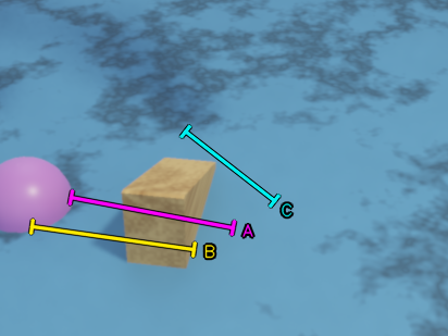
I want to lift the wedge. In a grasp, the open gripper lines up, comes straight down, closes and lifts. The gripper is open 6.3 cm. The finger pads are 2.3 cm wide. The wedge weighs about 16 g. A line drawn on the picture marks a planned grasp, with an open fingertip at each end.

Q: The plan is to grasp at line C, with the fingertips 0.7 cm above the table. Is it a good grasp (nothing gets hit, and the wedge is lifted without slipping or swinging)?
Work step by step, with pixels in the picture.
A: Open fingertips: (185, 131) and (274, 200)
Way in: clear.
The fingers overlap it by 0.3 cm from their tips.
They meet a corner or a slope.
That's too steep for friction to hold.
Answer: No.
